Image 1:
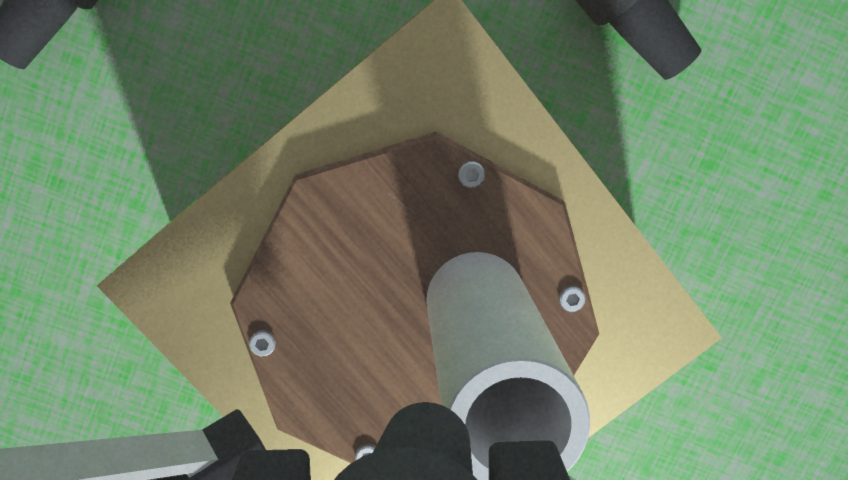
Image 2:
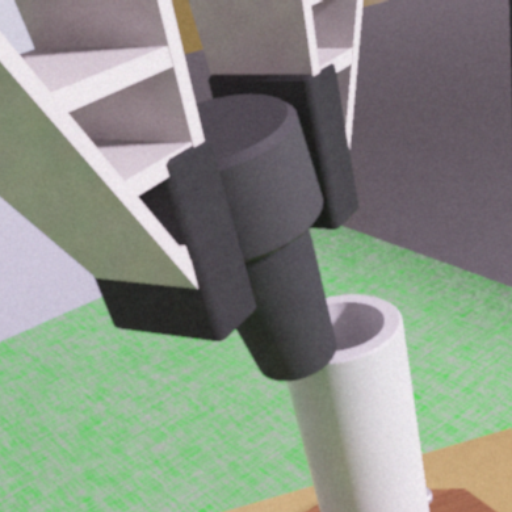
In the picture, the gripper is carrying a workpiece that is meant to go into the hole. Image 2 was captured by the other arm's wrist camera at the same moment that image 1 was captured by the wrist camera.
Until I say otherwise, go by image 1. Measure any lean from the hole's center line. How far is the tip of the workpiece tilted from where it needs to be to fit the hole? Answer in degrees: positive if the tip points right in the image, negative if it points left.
+7°

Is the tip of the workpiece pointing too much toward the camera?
No

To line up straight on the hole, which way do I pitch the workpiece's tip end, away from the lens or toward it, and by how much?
Toward the lens, 3°

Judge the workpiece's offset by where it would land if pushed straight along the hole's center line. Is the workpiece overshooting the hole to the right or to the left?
left
